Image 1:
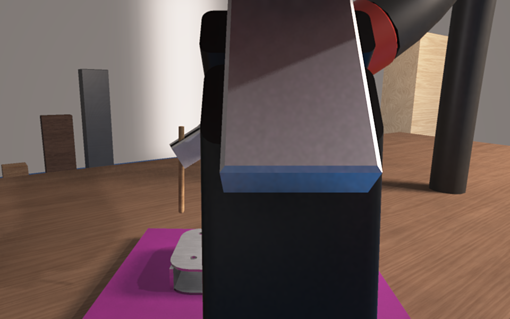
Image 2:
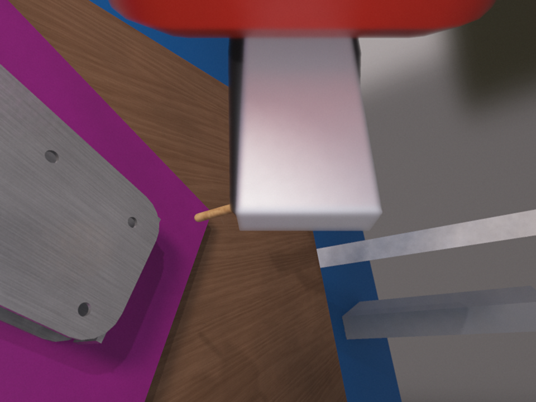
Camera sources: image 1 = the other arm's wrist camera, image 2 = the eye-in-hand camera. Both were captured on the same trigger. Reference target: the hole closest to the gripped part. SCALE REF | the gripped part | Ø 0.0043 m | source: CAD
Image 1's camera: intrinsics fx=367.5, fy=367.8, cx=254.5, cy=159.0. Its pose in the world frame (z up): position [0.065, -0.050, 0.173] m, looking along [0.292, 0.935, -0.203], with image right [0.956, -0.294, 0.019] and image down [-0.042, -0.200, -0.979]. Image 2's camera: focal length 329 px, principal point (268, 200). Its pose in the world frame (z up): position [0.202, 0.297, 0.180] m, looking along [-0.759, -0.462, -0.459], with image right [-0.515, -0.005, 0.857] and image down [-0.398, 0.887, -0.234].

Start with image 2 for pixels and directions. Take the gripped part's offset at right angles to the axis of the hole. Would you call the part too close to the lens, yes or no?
No
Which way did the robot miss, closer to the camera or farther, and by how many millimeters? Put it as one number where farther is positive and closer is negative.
+5.4 mm
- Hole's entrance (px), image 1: (193, 257)
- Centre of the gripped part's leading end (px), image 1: (181, 213)
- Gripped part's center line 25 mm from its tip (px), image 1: (181, 182)
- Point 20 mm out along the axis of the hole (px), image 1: (192, 234)
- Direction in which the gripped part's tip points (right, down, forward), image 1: [-0.04, 0.98, 0.19]
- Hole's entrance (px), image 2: (132, 222)
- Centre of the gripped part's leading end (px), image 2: (195, 218)
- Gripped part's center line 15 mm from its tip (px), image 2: (218, 212)
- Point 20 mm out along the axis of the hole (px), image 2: (158, 214)
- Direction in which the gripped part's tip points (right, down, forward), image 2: [-0.84, 0.24, 0.48]
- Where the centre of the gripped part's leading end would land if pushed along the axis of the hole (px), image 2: (144, 232)
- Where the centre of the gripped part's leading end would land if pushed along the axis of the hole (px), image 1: (182, 257)
